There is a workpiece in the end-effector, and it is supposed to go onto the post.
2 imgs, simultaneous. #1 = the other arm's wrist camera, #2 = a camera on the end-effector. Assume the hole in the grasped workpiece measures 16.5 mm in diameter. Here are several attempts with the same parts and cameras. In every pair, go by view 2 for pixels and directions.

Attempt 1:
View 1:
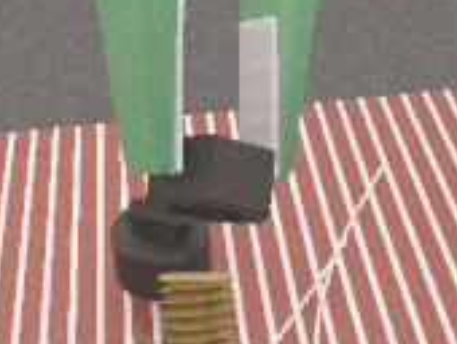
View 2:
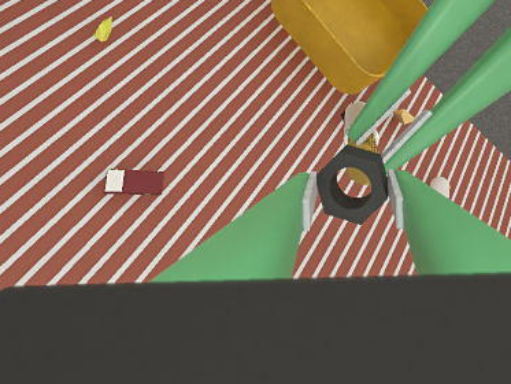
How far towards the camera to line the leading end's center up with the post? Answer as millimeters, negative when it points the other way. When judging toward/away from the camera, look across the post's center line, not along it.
+1
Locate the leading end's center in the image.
(356, 178)

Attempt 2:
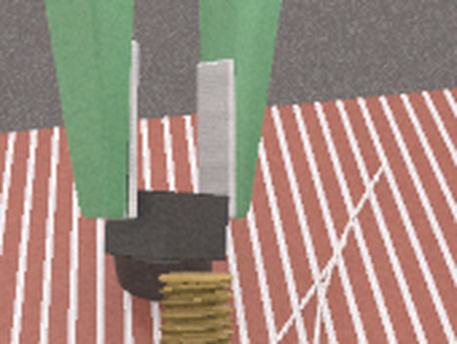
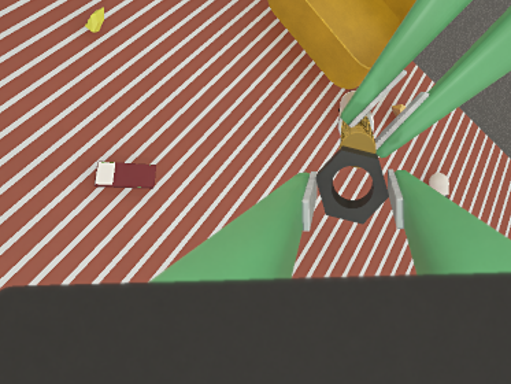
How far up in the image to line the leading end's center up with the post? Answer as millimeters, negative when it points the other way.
+12
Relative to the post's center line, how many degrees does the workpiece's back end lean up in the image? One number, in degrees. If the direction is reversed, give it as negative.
+5
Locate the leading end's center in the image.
(352, 180)
